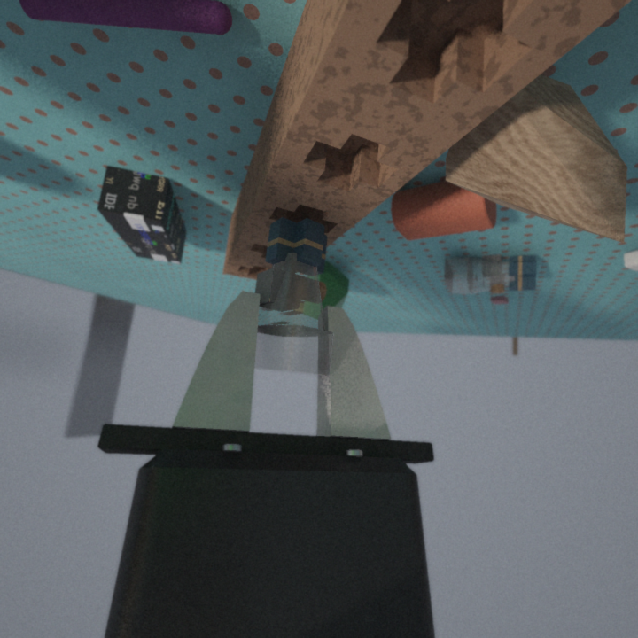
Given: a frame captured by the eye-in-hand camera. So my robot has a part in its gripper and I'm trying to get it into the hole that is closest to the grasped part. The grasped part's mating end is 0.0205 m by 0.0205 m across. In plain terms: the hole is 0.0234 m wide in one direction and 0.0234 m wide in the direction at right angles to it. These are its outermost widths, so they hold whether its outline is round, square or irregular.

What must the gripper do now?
Roll the part 16 degrees anticlockwise, as seen from its rear end. Shift the part 1.0 mm to the right. Then slide it straight in.

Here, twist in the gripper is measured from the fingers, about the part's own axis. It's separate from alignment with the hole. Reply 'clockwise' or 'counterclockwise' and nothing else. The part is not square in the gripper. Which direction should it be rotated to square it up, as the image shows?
counterclockwise

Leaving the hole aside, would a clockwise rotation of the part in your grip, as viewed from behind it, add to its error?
Yes
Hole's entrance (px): x=303, y=221
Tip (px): x=299, y=229
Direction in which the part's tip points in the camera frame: [0.10, -0.98, 0.17]
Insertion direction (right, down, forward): [0.10, -0.98, 0.17]
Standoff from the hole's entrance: 2.9 mm
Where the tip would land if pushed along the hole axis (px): x=300, y=221
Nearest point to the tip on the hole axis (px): x=302, y=228
